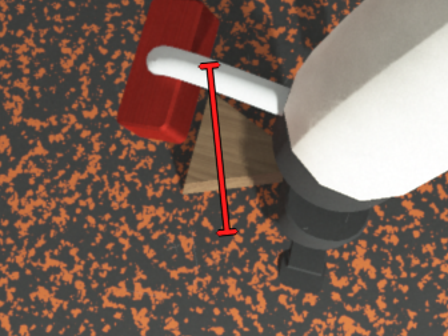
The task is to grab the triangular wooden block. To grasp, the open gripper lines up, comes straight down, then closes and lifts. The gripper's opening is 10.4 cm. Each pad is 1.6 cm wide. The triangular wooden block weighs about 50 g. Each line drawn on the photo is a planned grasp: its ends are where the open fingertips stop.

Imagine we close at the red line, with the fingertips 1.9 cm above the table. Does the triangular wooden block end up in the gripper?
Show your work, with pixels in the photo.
Open fingertips: (209, 65) and (227, 232)
Way in: clear.
The fingers overlap it by 2.1 cm from their tips.
Width at the pads: 5.4 cm
Once gripped, the pads press on it head-on.
Weight: about 50 g
Center of mass: (233, 153), 1.3 cm horizontally from the middle of where it's gripped
The pads can hold that.
Answer: Yes.
